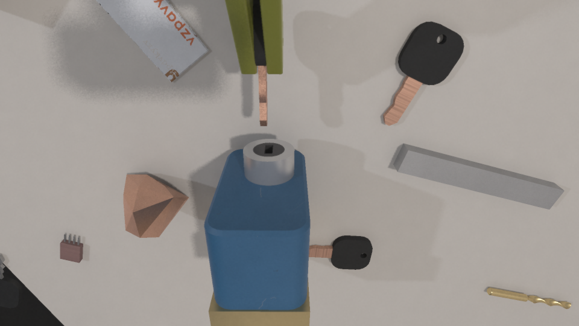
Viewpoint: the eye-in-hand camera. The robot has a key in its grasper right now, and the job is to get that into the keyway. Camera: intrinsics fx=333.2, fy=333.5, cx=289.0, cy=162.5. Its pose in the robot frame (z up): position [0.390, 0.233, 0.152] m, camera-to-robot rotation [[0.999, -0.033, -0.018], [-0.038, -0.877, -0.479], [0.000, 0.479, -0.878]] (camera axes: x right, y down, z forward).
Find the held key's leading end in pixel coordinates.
(263, 125)
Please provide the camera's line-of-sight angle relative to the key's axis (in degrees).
73
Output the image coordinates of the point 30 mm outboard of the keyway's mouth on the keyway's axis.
(267, 78)
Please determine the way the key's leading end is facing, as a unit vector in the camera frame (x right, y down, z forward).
[-0.01, 0.92, 0.40]
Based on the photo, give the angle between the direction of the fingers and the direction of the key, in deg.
47
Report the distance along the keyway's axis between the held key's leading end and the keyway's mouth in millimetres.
11 mm
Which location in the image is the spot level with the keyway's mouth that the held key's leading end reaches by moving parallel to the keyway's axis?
(264, 150)
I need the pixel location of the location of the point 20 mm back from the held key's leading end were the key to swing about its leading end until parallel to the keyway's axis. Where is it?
(262, 75)
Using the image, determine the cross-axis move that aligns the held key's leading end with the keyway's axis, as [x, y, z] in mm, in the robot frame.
[1.7, -0.1, -1.1]
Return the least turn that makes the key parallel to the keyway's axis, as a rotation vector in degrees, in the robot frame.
[5, 0, 0]
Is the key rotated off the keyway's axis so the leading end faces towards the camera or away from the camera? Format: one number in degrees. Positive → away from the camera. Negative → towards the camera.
-5
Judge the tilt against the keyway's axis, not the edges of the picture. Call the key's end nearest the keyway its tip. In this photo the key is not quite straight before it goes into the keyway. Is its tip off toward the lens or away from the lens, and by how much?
Toward the lens, 5°
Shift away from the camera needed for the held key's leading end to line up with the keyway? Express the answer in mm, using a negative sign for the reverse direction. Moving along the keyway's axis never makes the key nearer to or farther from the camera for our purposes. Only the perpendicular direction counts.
1
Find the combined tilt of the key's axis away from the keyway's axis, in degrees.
5
